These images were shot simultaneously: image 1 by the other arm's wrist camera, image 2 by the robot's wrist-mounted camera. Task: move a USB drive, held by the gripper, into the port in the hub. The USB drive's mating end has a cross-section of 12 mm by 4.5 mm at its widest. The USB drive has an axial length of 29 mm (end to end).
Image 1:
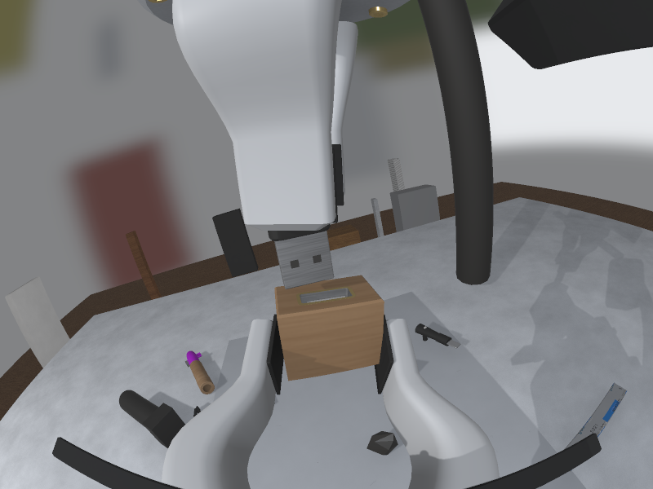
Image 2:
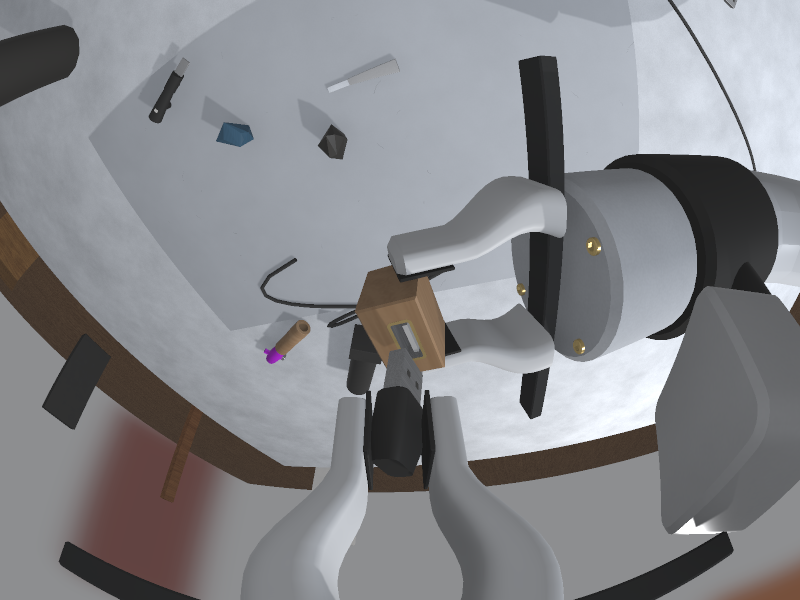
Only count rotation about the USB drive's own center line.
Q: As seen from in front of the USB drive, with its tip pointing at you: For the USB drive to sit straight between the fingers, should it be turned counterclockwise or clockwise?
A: Counterclockwise

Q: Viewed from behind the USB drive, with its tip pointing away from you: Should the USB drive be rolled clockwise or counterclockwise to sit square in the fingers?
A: Clockwise

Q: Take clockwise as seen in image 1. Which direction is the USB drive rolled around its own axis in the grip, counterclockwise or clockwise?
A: Counterclockwise

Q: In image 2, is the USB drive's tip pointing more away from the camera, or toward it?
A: Away
